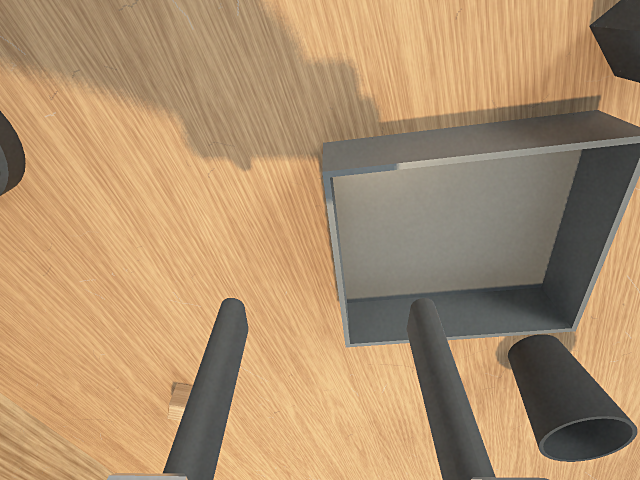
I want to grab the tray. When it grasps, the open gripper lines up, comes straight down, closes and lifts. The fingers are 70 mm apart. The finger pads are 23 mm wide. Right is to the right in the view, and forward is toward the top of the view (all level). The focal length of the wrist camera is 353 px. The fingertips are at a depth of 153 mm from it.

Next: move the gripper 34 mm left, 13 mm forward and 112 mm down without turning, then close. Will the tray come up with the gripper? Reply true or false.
false

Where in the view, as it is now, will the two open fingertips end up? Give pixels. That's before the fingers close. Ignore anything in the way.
[225, 180] and [328, 179]
